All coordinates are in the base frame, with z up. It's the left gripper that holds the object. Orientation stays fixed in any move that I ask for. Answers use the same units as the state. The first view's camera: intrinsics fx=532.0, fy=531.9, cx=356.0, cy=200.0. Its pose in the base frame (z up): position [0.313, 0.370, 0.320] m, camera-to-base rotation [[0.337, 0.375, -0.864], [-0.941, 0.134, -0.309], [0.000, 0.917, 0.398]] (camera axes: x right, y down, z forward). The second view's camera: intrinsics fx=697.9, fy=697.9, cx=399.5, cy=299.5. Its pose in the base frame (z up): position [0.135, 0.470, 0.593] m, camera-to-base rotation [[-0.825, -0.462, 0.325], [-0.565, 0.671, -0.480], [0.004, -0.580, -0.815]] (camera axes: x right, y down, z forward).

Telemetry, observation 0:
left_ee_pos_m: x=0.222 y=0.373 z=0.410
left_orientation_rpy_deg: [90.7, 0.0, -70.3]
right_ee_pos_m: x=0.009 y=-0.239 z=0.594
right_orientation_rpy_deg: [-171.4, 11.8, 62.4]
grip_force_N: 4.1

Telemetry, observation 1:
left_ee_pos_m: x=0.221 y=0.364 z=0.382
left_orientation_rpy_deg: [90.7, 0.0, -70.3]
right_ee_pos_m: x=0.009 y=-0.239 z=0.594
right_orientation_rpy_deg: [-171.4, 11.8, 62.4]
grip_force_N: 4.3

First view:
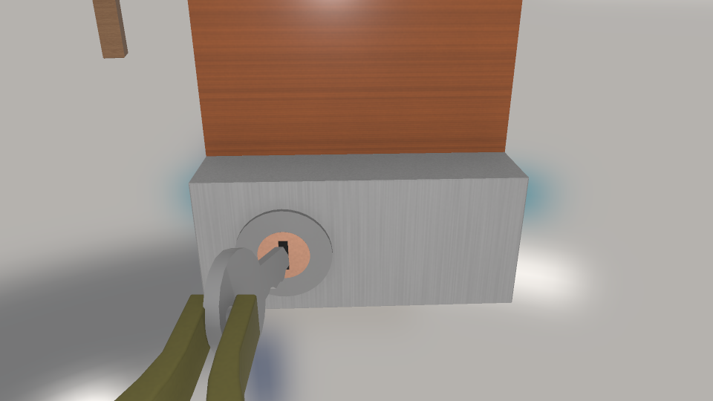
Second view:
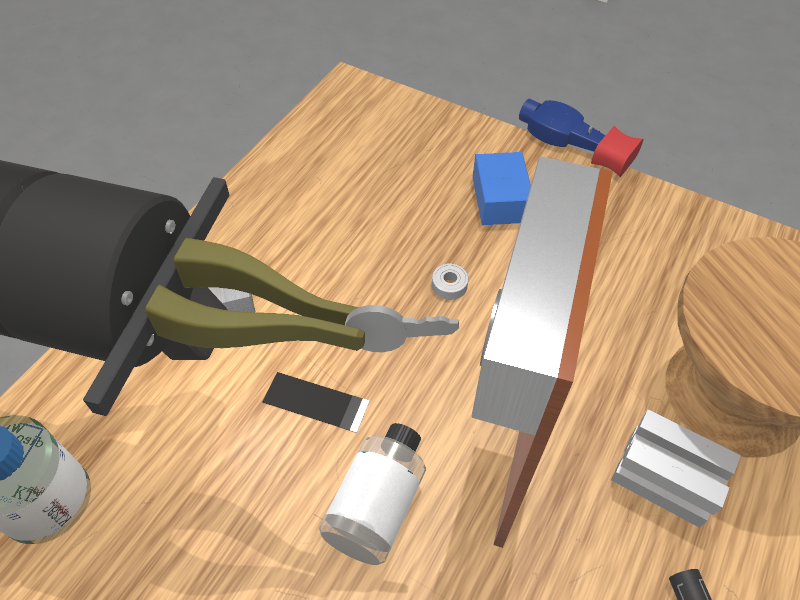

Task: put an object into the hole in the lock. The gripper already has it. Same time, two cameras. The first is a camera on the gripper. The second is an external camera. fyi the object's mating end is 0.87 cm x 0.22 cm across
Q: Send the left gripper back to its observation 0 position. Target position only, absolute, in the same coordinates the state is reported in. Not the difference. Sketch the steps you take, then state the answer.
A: Now at x=0.221 y=0.364 z=0.382
Move by x=0.001 y=0.009 z=0.028
x: 0.221 + 0.001 = 0.222
y: 0.364 + 0.009 = 0.373
z: 0.382 + 0.028 = 0.410
So: x=0.222 y=0.373 z=0.410
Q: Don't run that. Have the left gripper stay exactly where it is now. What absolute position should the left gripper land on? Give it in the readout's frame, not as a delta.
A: x=0.221 y=0.364 z=0.382
